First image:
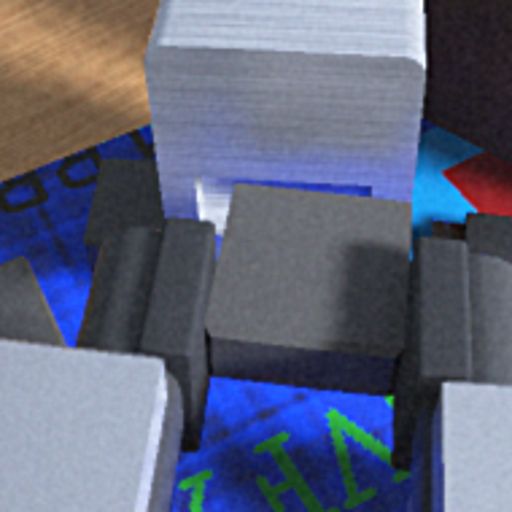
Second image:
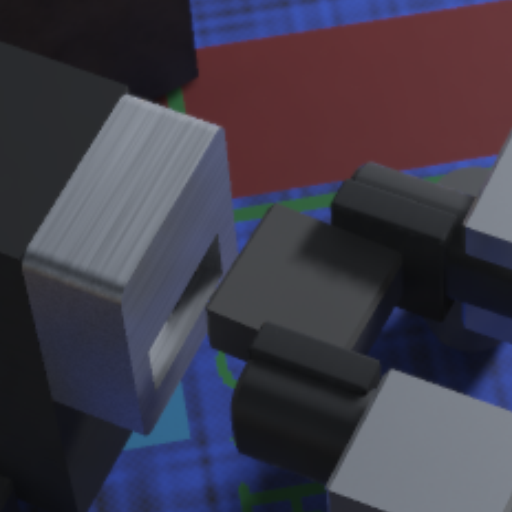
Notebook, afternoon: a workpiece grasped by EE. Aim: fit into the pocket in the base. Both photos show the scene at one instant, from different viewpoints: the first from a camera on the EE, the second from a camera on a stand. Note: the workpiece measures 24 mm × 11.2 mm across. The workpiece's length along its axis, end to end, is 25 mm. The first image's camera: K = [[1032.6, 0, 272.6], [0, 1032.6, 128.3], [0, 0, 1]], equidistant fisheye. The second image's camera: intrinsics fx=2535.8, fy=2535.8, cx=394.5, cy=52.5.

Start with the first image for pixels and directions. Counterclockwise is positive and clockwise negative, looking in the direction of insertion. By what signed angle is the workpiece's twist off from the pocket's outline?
-2.3°
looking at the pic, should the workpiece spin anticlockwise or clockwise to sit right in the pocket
anticlockwise
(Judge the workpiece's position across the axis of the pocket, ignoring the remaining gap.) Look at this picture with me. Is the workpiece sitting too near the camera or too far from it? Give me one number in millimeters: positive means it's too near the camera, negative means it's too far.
+8.4 mm
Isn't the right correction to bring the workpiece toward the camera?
No
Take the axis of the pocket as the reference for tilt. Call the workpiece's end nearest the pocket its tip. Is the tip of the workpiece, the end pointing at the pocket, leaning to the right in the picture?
Yes
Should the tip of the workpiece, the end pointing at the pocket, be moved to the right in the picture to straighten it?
No
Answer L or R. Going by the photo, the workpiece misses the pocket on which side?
R
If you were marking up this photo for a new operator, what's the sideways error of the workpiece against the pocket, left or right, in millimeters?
Right, 5.4 mm
